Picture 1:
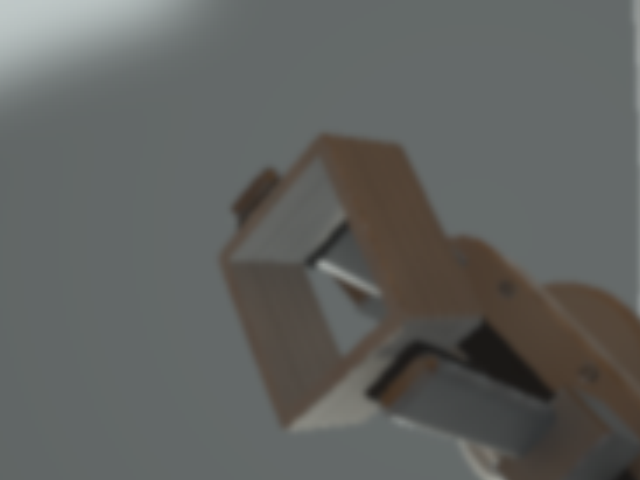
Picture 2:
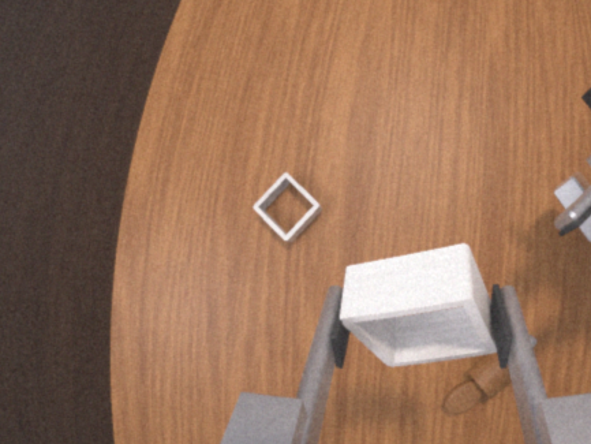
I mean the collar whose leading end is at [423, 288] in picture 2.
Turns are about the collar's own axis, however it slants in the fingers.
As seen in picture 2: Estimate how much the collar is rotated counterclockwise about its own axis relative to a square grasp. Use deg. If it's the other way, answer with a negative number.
18
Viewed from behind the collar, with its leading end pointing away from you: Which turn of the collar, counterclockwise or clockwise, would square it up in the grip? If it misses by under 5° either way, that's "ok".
clockwise
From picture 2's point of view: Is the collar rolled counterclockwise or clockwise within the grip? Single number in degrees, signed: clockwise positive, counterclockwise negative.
-18
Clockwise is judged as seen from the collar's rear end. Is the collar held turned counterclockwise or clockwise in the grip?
counterclockwise
